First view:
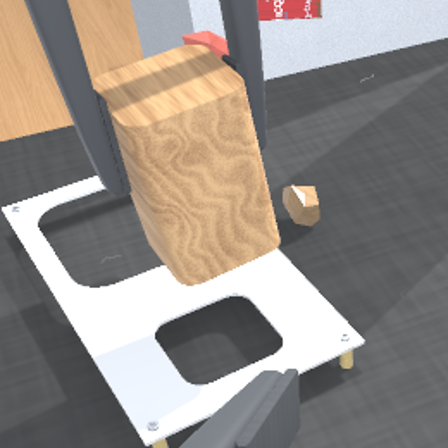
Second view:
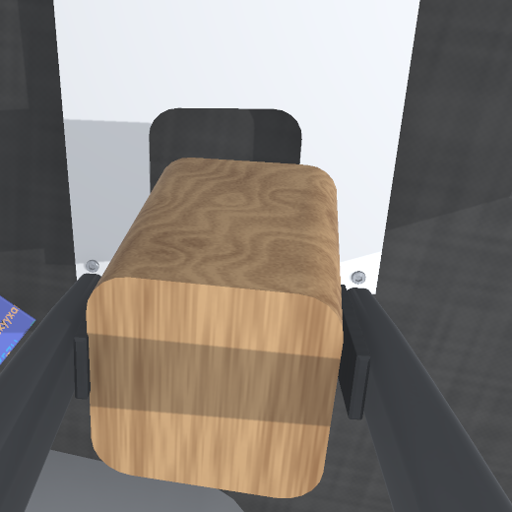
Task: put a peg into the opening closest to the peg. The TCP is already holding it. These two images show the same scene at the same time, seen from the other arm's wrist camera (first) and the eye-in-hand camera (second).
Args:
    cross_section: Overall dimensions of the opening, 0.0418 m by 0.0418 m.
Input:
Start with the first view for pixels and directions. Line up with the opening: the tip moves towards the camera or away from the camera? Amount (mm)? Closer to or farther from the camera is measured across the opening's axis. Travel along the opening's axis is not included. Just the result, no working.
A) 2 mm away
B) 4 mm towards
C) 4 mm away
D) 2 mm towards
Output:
B
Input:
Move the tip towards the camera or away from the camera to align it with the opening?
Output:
Towards
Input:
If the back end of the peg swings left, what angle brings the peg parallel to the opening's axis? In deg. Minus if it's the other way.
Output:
-5
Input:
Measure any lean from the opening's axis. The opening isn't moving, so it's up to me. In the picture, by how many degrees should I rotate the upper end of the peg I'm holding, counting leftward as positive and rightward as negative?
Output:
-5°
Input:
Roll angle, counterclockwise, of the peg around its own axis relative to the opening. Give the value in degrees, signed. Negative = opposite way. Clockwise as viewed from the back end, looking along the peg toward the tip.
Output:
-1
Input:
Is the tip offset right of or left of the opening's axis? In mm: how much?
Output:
Right, 6 mm
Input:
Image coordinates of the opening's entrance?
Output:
[218, 336]
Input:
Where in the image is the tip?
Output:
[213, 240]
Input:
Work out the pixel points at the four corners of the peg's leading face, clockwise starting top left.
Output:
[142, 235], [238, 194], [287, 245], [184, 291]
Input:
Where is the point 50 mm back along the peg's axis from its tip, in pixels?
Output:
[174, 111]
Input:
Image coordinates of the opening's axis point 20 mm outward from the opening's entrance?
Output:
[209, 297]
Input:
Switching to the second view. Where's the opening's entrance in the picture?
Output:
[222, 181]
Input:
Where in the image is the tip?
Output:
[242, 243]
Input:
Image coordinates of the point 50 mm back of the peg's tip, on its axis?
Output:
[214, 361]
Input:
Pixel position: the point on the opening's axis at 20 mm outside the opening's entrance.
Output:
[219, 210]
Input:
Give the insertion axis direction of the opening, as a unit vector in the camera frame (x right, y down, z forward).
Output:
[0.16, -0.50, 0.85]
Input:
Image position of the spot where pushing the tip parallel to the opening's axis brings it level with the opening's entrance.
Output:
[246, 175]
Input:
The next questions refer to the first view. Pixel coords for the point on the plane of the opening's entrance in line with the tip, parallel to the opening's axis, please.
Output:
[231, 327]
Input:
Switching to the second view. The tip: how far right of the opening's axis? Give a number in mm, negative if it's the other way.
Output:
6
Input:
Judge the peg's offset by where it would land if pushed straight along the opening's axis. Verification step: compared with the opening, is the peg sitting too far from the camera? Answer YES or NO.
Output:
NO
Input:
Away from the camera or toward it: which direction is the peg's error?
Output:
Toward the camera.
